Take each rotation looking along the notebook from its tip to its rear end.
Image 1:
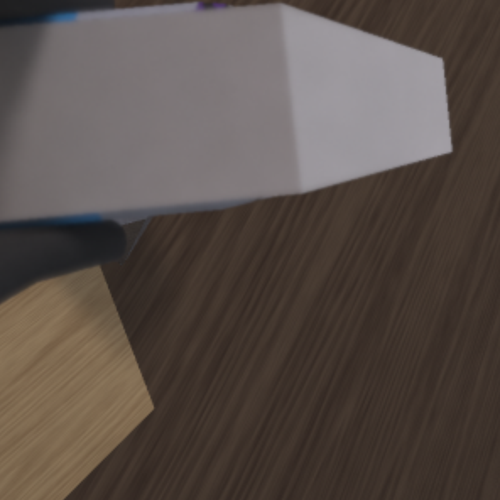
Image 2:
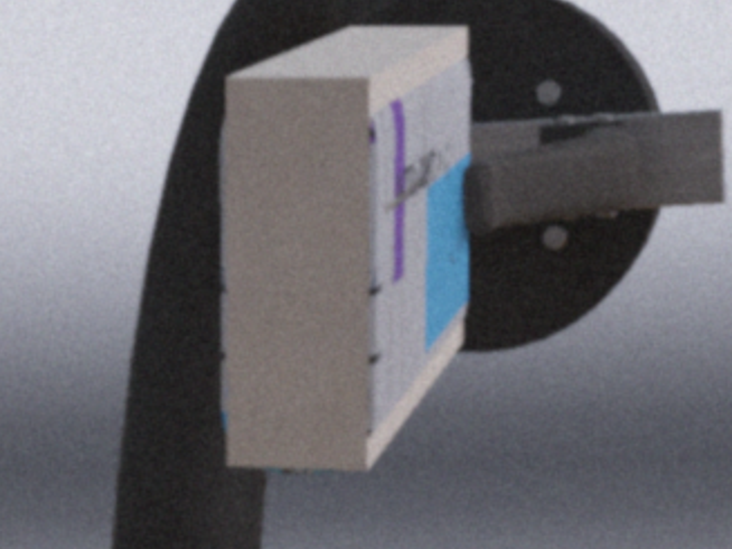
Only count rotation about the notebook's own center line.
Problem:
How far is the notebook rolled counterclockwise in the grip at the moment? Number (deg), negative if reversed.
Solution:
-4.0
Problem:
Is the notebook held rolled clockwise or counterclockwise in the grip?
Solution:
Clockwise
